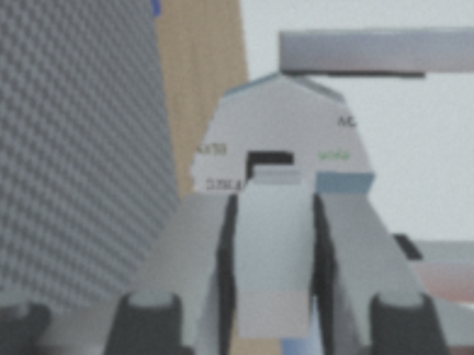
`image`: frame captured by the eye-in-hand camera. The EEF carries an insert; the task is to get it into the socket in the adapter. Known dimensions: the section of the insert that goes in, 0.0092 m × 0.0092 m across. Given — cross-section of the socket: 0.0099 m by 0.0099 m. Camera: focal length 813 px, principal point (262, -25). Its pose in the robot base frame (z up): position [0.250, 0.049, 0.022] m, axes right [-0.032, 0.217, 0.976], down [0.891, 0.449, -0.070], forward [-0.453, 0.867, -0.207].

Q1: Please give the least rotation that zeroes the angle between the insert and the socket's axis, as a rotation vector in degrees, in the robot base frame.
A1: [0, -2, -11]
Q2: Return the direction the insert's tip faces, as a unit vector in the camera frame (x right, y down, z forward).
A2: [0.03, -0.18, 0.98]
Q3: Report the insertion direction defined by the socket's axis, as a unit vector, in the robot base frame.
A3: [-0.43, 0.88, -0.17]
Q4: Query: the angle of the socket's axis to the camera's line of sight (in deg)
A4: 13
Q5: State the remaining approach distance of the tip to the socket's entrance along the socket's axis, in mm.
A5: Unclear when looking along the axis: about 3 to 22 mm. A side view would help.
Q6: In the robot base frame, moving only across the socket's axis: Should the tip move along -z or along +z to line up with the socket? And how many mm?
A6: 2 mm -z
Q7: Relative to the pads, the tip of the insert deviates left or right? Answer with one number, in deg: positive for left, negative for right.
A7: -1
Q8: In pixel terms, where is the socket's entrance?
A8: (269, 175)
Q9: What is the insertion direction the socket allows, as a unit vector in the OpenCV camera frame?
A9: [0.04, 0.02, 1.00]
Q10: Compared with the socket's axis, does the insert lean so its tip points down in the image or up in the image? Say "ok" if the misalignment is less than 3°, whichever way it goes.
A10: Up
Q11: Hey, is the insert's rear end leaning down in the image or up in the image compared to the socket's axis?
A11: Down
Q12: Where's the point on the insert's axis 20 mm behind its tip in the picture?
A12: (275, 234)
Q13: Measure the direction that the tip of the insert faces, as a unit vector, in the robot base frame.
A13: [-0.60, 0.78, -0.16]
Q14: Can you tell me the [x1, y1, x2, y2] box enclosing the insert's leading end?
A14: [255, 164, 299, 206]
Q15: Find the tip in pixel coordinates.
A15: (277, 185)
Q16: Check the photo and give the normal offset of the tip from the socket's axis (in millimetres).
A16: 2
